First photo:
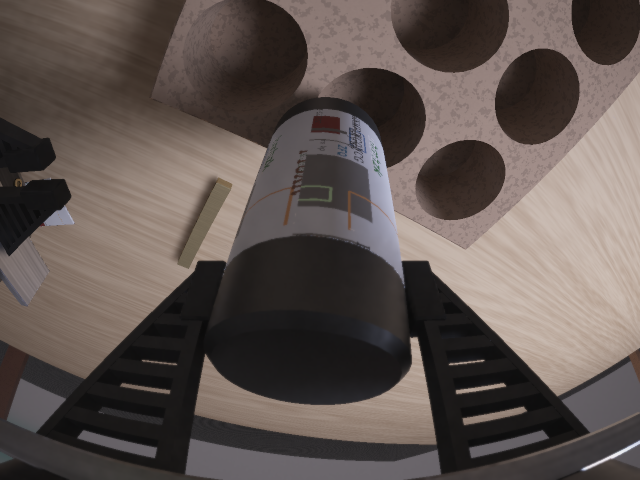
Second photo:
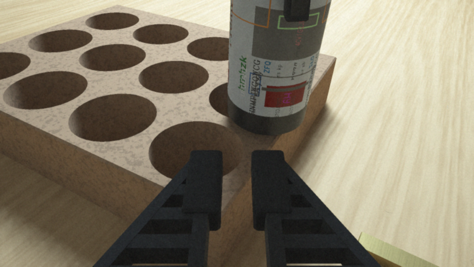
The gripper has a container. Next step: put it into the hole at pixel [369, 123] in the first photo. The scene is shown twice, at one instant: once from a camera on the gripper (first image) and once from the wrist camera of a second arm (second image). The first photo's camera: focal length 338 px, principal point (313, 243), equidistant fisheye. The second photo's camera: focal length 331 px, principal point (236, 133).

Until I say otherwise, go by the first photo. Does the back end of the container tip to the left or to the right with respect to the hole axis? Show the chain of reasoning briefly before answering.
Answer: Leading end at (326, 145)
50 mm back along its center line: (318, 240)
If it were straight, that would be at (333, 241)
The difference has a component of 14.5 px to the left
At about 3.93 px/mm, that's 14.5 / 3.93 = 3.7 mm
Its back end leans asin(3.7 / 50) = 4° that way, so its leading end points to the right
Final answer: Left
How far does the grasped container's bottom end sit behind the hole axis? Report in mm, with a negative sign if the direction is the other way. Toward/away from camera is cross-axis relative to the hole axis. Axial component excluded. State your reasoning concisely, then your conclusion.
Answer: The first photo: leading end at (326, 145), hole at (369, 123)
The second photo: leading end at (265, 112), hole at (246, 98)
Let g be the gap along the axis, d the offset away from the first photo's camera, and s the offset to the right in the first photo
s ≈ -16.9 mm
In the first photo it looks 2.9 mm out along the axis: 0.44 g + 0.89 d + 0.14 s = 2.9
In the second photo it looks -6.3 mm out along the axis: 0.85 g + 0.16 d + 0.5 s = -6.3
Solving: g = 1.6 mm, d = 5.1 mm
Final answer: 5.1
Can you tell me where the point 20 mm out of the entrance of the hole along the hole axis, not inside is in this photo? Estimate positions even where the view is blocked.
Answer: (378, 150)
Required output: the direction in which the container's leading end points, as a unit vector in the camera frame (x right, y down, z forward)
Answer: [0.08, -0.71, 0.70]
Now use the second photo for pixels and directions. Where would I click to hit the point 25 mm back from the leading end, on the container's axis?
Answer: (270, 70)
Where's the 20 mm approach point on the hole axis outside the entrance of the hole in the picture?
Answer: (249, 65)
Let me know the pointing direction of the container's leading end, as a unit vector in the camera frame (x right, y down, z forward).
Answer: [-0.04, 0.74, 0.67]
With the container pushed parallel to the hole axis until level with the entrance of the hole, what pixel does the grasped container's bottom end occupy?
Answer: (265, 114)
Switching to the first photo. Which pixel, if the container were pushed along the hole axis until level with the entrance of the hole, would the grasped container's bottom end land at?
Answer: (326, 143)
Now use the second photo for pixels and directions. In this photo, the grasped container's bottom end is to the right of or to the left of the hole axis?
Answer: Right
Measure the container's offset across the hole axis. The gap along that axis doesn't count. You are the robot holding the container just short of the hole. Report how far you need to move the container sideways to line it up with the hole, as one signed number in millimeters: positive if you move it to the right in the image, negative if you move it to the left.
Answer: -10.5 mm
